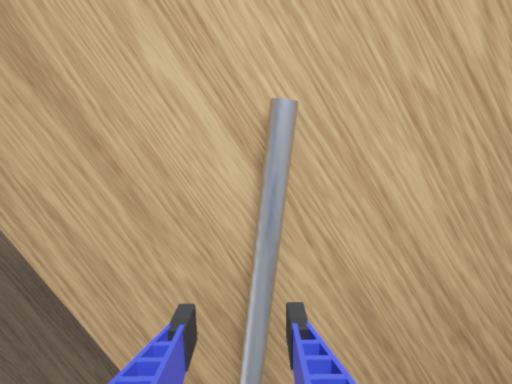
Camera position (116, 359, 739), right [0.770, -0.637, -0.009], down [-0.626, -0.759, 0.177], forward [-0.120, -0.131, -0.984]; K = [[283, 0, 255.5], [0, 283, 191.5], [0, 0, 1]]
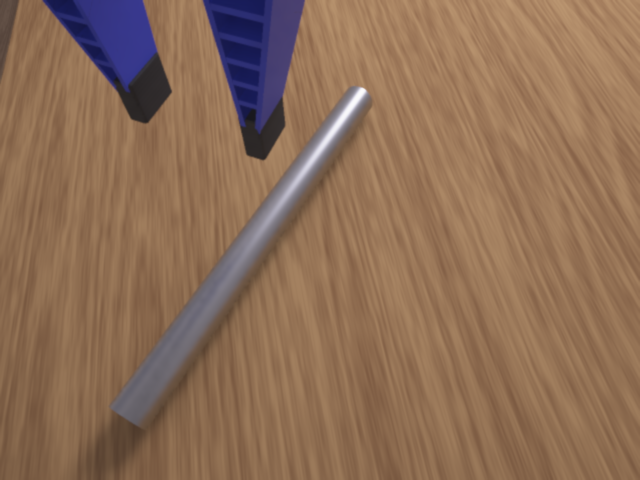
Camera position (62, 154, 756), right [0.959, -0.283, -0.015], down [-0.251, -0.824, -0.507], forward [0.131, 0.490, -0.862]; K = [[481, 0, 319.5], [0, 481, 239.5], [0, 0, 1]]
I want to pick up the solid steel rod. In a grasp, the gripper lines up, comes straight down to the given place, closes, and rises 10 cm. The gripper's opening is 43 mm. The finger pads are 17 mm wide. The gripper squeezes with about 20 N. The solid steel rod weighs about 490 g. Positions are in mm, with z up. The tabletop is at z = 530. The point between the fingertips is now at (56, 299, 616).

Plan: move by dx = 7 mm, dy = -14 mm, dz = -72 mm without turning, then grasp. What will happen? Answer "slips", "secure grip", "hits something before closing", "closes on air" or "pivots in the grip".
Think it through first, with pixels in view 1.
Open fingertips: (237, 268) and (296, 267)
Their height above the table: 14 mm
Way in: clear.
The fingers overlap it by 5 mm from their tips.
They meet a corner or a slope.
That's too steep for friction to hold.
Answer: slips
